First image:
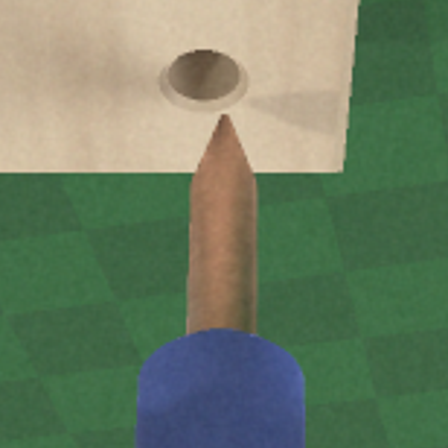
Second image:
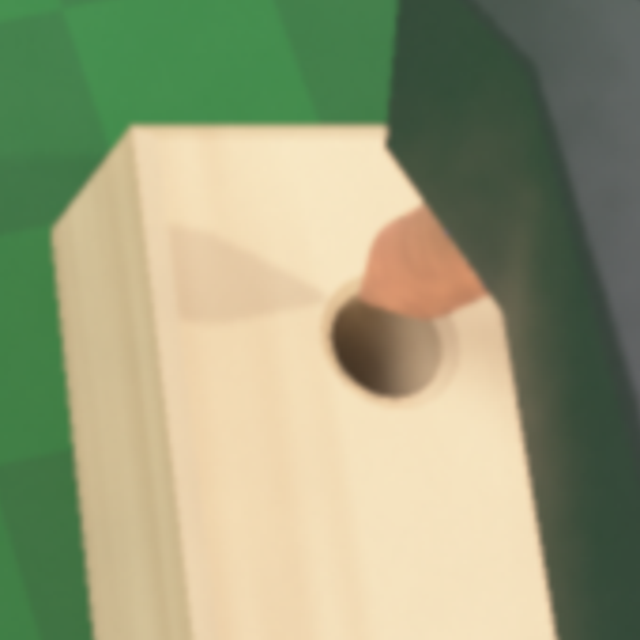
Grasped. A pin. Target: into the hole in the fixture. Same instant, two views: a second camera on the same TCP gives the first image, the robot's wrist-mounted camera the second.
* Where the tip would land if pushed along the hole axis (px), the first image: (224, 97)
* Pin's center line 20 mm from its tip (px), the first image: (222, 277)
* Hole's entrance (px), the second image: (390, 340)
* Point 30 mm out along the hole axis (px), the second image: (587, 191)
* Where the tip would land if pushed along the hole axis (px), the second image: (352, 305)
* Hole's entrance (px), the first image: (203, 82)
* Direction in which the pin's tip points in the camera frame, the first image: [0.01, -0.78, 0.63]
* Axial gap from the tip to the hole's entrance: 2.4 mm

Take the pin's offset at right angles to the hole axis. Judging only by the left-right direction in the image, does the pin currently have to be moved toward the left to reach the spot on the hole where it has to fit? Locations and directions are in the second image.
No
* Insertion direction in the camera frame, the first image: [0.00, -0.83, 0.55]

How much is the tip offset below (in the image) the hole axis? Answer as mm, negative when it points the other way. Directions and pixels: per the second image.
-2.1
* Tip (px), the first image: (224, 117)

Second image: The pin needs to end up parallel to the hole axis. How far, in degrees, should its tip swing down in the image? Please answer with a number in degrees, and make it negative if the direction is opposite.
+5

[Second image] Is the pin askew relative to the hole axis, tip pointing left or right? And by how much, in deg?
1 deg left
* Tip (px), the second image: (365, 295)

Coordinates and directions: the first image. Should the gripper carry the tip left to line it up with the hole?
Yes

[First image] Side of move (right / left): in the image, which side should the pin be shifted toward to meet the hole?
Left

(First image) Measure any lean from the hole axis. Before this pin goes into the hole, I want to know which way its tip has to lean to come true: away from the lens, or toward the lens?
Toward the lens

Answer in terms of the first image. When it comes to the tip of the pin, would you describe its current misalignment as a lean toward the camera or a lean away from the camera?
Away
